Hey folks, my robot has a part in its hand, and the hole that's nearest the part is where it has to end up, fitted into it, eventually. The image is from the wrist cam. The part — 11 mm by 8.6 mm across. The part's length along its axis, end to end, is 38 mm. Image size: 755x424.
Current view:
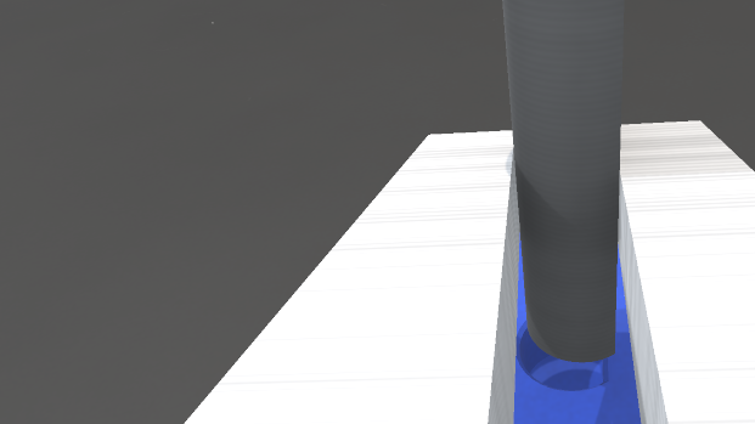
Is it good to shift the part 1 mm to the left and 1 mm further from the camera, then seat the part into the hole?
Not yet. Roll the part 2° clockwise, as seen from its top. Then make that move, and guide it straight in.
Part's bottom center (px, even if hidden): (580, 323)
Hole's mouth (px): (571, 343)
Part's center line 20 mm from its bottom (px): (577, 158)
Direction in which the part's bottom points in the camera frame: [0.06, 0.84, 0.54]
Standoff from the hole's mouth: 4 mm
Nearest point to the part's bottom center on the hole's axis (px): (570, 318)
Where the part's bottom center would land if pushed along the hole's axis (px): (581, 348)
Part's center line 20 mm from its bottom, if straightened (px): (574, 161)
